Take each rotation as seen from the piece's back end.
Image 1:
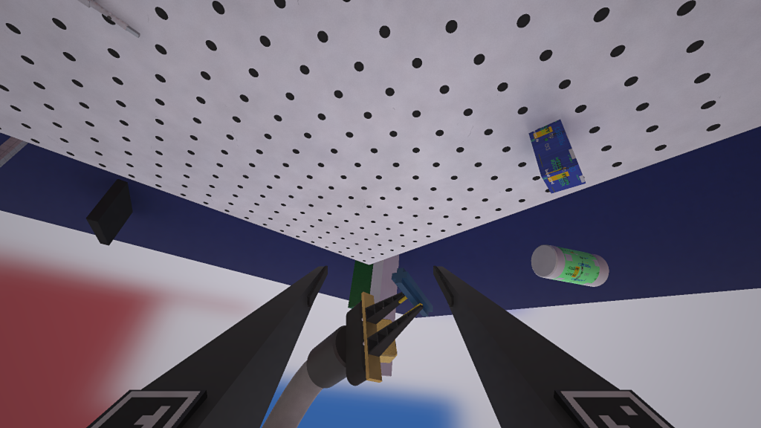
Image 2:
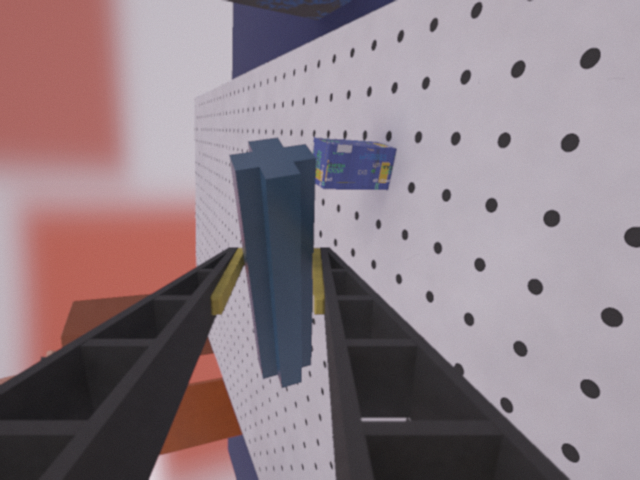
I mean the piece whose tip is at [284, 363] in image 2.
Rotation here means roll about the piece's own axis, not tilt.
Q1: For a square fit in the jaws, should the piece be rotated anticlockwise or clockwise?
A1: Clockwise
